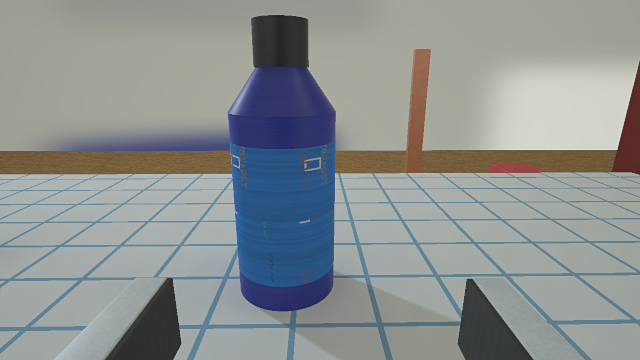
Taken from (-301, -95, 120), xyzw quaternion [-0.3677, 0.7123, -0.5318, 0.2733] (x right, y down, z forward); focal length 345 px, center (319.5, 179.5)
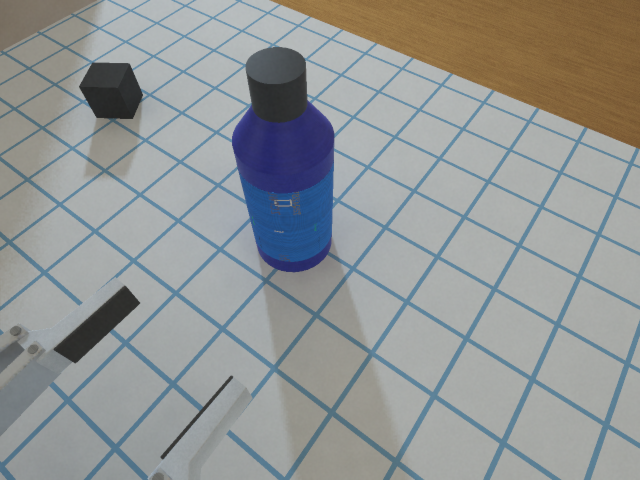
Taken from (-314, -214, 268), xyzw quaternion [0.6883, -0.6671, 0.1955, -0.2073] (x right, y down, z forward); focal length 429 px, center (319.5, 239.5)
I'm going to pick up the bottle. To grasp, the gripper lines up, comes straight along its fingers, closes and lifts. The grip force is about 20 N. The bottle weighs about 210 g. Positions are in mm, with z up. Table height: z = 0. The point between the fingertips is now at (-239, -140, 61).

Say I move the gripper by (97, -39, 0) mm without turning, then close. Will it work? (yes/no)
yes

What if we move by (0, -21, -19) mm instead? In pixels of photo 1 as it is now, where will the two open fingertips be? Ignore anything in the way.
(256, 336) and (494, 336)

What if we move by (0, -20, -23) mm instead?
(253, 350) and (489, 351)

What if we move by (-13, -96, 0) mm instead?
(444, 235) and (635, 235)
